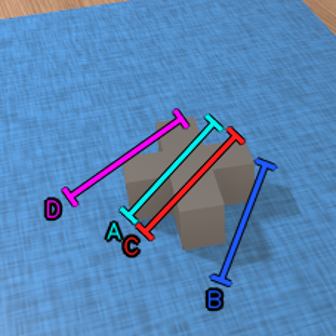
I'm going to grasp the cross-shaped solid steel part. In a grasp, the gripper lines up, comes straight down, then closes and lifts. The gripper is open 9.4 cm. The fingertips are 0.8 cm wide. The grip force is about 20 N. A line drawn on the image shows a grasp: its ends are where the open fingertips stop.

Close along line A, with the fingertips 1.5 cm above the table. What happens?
It's held firmly, and lifts cleanly.
